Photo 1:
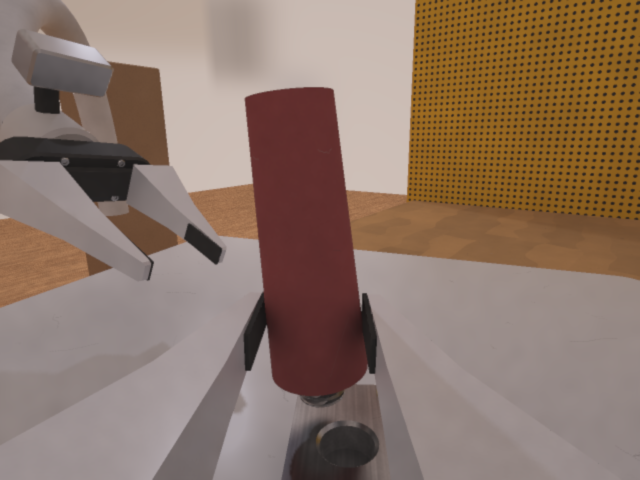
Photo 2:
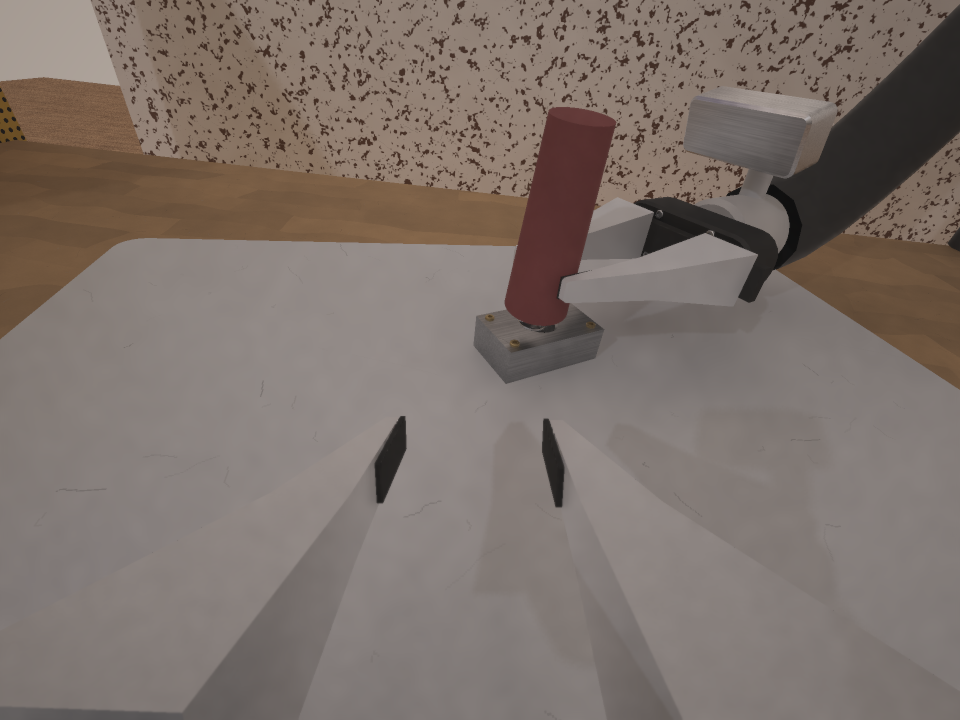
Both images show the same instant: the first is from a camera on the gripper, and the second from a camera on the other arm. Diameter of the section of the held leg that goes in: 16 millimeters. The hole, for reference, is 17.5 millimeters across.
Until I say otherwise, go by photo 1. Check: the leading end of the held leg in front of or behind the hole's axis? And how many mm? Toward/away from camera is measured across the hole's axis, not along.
Behind, 12.8 mm

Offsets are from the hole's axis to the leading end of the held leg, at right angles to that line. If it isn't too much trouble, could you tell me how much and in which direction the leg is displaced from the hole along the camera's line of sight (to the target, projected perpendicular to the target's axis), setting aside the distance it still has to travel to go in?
12.8 mm away from the camera

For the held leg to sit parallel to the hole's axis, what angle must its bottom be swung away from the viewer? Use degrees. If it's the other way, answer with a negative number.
1.3

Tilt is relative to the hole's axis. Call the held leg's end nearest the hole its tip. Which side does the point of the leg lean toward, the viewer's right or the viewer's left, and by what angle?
The viewer's right, 5.1°

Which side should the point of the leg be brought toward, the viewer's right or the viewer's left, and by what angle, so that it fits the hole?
The viewer's left, 5.1°

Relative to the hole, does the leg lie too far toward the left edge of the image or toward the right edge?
It lies too far toward the left edge.

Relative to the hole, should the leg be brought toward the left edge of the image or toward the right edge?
It should be brought toward the right edge.
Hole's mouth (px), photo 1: (347, 442)
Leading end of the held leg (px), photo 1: (322, 393)
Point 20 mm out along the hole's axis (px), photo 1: (347, 386)
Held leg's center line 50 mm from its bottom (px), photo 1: (306, 252)
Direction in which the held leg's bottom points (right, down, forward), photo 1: [0.10, 0.97, 0.23]
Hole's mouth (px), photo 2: (540, 322)
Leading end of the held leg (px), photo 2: (531, 322)
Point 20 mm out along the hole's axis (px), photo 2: (546, 290)
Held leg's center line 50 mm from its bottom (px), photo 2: (553, 232)
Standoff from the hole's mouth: 8.1 mm
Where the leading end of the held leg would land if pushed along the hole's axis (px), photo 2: (529, 335)
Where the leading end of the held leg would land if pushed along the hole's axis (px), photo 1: (322, 414)
